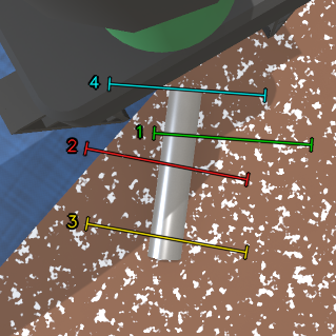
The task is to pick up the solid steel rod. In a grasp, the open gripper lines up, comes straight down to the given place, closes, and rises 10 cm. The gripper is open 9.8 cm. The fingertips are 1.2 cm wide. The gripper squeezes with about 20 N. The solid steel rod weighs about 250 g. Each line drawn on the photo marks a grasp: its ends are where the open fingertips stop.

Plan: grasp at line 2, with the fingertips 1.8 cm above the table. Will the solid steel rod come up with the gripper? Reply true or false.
false
